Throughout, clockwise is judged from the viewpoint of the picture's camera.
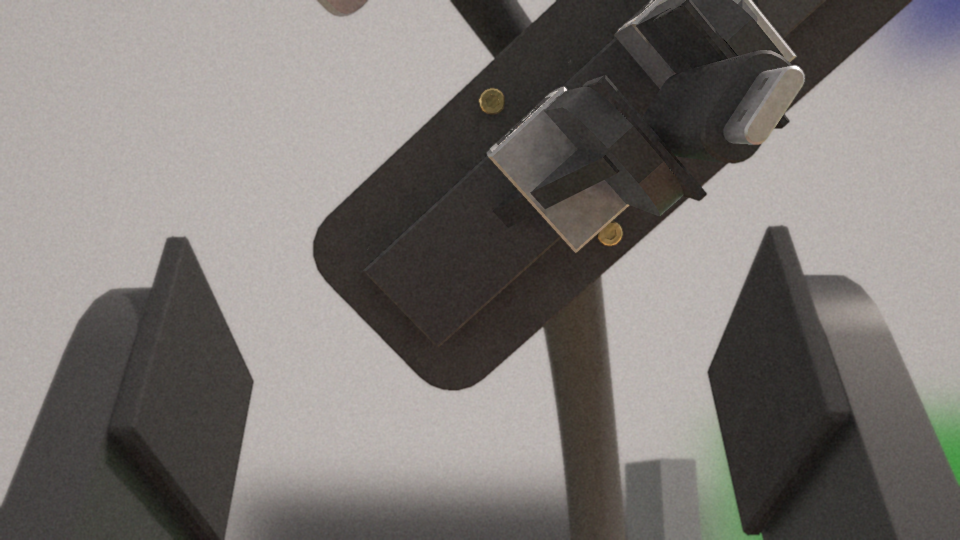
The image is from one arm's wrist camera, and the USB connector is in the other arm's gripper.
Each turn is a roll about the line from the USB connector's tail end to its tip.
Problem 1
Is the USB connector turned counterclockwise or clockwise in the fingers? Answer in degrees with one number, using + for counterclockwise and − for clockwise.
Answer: 16
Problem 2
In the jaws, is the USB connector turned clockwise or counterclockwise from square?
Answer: counterclockwise
